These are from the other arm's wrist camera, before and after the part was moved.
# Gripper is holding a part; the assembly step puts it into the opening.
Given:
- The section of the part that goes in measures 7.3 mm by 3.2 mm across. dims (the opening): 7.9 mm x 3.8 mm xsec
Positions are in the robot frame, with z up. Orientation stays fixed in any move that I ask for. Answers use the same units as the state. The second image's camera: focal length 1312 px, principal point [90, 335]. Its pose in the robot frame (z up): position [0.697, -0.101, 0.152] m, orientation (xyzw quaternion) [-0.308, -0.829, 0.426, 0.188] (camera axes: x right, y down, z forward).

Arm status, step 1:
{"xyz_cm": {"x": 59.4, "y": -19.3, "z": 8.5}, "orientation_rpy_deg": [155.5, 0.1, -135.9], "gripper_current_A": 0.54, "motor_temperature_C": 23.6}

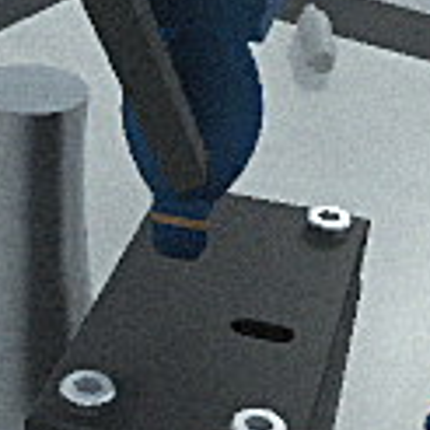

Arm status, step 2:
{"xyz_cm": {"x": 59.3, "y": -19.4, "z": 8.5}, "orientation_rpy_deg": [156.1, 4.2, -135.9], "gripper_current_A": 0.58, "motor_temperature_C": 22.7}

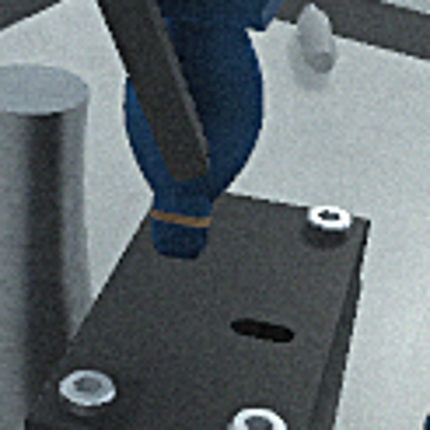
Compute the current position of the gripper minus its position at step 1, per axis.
{"x": -0.1, "y": -0.1, "z": 0.0}
